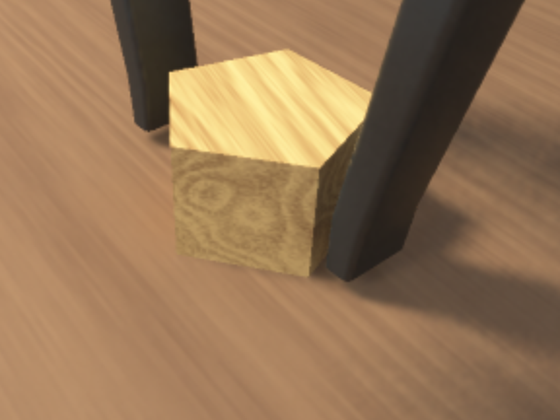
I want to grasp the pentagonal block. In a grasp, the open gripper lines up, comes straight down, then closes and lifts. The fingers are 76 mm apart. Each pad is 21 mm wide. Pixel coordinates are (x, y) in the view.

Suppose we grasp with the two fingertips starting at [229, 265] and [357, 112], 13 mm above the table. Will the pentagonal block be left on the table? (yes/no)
no
